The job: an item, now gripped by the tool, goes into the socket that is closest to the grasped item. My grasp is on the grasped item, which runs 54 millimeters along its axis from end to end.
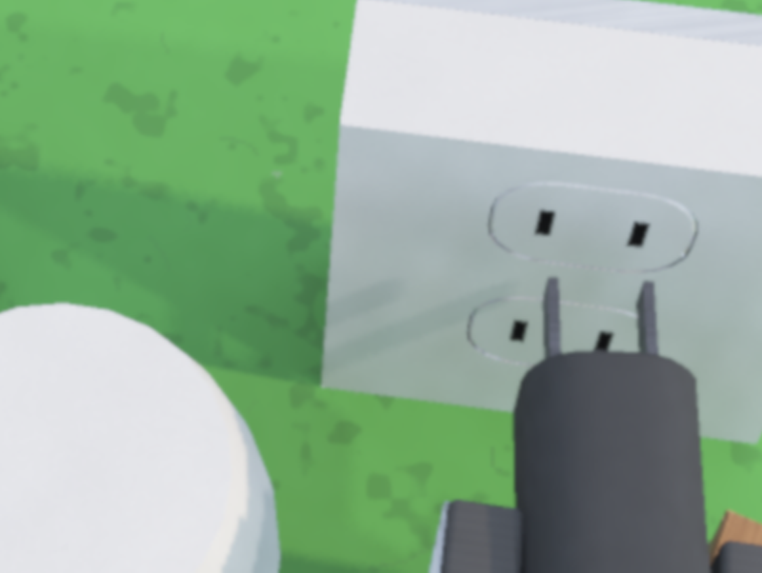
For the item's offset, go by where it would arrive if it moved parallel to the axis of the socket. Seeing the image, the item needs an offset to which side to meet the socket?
The left

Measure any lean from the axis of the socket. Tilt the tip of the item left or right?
Right

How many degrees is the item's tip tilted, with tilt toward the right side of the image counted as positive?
-5°

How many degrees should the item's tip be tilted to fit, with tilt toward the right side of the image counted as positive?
5°

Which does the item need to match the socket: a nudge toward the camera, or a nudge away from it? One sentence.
It needs a nudge toward the camera.

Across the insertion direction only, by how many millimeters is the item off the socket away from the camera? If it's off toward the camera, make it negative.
+1.4 mm
